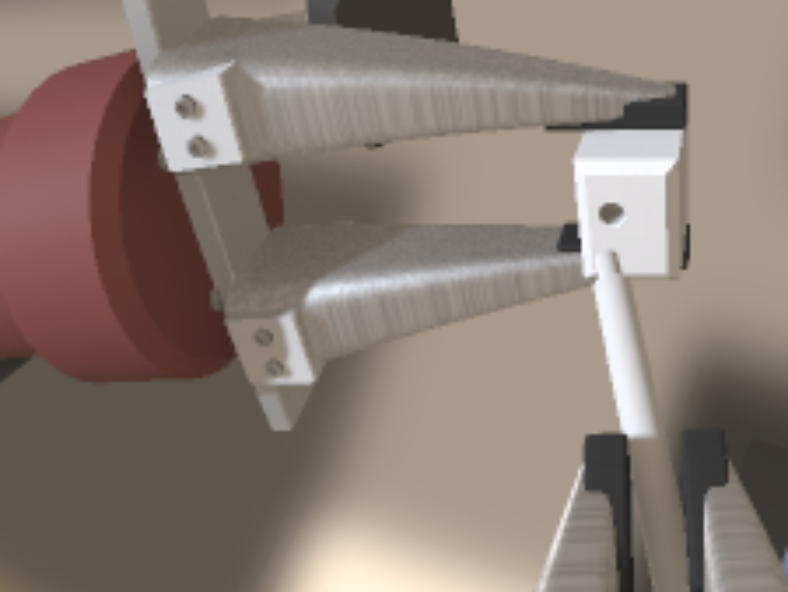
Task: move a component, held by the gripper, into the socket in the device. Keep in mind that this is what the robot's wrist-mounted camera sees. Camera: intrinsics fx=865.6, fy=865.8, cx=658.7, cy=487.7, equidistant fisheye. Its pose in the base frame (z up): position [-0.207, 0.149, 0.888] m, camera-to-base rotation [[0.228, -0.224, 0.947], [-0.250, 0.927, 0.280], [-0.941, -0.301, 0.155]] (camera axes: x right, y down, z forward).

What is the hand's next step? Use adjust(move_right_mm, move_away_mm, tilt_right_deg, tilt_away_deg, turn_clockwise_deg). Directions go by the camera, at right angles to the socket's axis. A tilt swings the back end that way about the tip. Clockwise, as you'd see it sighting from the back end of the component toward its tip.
adjust(-0.9, -2.8, -19, -13, 0)
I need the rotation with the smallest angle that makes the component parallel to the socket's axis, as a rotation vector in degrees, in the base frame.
[6, 17, 15]
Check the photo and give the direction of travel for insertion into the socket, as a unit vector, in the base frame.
[0.83, -0.50, 0.25]
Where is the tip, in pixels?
(606, 257)
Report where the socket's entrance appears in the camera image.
(612, 214)
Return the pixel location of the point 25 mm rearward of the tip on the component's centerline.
(633, 383)
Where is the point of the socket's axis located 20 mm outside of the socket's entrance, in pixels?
(595, 278)
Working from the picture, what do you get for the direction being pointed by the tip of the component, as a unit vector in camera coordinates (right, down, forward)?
[-0.19, -0.88, 0.44]
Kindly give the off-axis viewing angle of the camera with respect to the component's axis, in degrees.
48
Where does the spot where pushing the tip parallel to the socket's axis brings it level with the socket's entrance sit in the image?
(613, 229)
